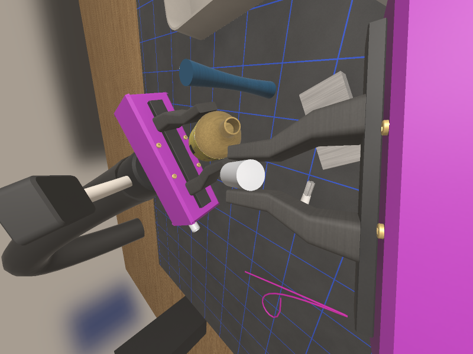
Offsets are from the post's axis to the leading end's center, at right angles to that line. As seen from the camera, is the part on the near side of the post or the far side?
near
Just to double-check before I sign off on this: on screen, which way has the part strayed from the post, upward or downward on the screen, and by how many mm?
Downward, 31.0 mm
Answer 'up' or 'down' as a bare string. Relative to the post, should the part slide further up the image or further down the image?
up
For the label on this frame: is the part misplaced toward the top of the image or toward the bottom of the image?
Bottom
